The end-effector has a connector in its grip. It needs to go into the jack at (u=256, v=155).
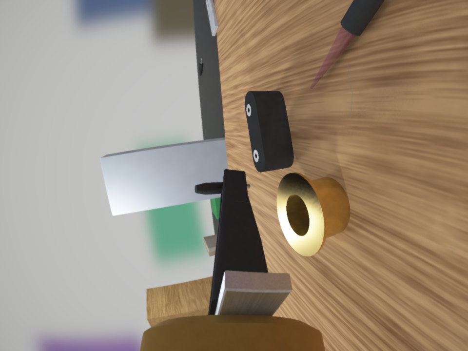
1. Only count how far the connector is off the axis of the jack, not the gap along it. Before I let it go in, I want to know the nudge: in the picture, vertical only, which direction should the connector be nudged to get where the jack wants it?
Up
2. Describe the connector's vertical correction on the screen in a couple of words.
Move it up
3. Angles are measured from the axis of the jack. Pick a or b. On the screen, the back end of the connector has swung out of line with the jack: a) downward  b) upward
b
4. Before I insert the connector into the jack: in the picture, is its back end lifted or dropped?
Lifted
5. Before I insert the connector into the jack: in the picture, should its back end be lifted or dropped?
Dropped
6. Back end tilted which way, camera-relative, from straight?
Toward the camera.
